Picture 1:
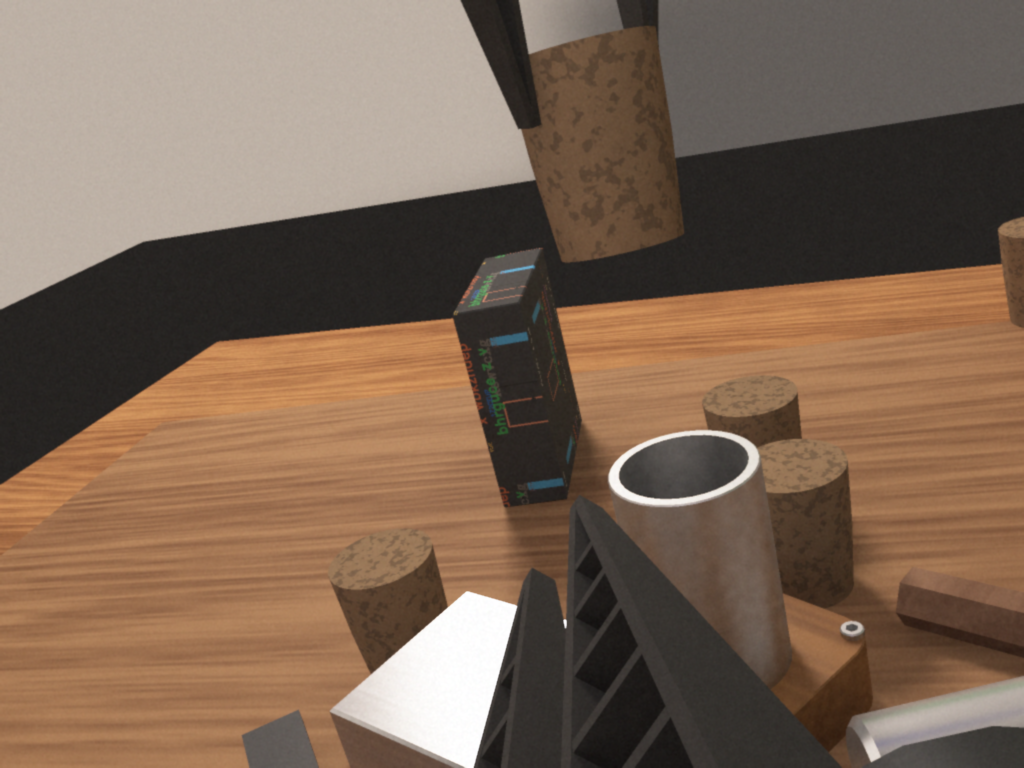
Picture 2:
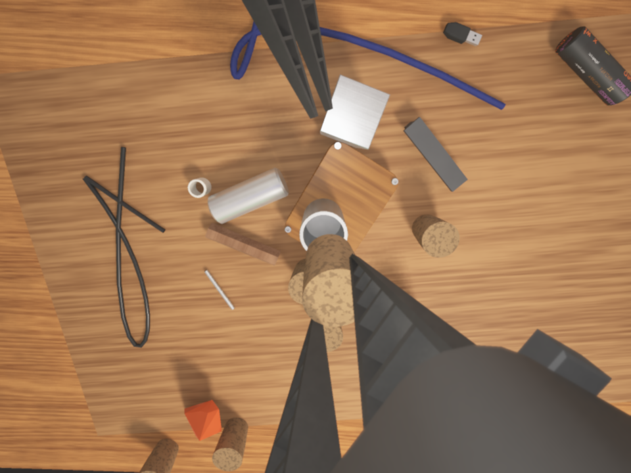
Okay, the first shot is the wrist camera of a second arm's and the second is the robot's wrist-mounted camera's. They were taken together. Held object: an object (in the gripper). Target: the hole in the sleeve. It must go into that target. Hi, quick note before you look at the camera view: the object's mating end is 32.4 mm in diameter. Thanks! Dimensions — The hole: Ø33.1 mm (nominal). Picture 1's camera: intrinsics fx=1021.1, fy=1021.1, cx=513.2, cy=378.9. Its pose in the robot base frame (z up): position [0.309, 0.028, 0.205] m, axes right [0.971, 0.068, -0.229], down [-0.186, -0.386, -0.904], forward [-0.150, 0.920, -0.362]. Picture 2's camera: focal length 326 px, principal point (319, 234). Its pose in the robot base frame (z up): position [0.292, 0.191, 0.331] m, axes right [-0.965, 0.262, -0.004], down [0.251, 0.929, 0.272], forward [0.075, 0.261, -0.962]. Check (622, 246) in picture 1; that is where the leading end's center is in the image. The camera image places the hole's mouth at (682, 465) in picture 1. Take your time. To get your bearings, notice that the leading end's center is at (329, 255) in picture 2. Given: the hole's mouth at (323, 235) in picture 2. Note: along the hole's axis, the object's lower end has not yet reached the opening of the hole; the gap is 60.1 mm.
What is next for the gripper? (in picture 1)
Tilt the object's back end 10° closer to the camera, pivoting on its leading end. Shift the object 4.0 mm right and 3.2 mm farther from the camera. Then slide it straight in.

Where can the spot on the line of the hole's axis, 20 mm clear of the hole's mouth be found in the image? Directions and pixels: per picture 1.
(669, 394)

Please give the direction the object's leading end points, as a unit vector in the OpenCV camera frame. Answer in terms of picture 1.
[0.23, 0.95, 0.20]

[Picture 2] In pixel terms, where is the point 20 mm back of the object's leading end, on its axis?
(332, 272)

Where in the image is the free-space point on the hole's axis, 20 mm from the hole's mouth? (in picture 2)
(323, 242)

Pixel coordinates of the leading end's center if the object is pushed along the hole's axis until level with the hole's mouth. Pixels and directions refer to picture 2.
(327, 229)

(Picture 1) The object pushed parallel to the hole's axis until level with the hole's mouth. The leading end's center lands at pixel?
(668, 474)

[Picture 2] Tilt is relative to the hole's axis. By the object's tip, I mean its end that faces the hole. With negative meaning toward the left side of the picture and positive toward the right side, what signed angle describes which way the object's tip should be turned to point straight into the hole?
+3°
